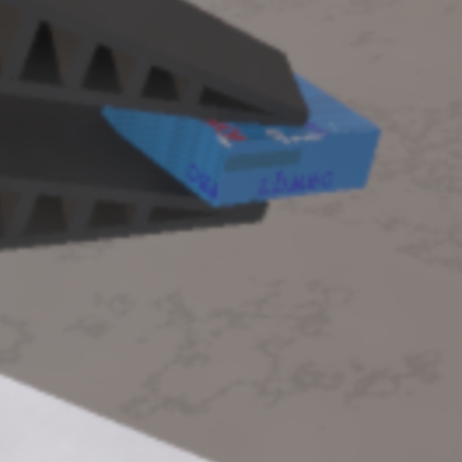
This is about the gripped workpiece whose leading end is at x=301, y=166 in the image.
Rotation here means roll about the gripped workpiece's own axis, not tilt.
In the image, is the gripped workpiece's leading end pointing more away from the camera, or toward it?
Toward
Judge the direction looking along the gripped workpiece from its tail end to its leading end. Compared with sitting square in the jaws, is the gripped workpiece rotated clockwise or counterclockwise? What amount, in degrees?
Clockwise, 0.3°
